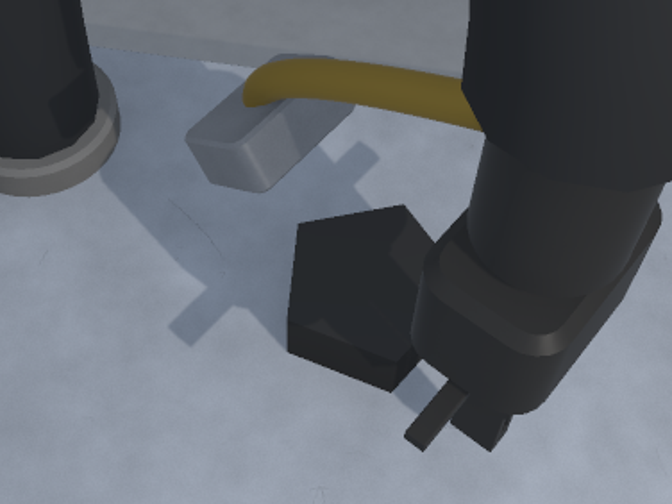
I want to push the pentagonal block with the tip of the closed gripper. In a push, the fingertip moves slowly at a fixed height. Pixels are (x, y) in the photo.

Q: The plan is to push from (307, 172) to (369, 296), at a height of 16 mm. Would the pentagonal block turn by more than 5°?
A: No.
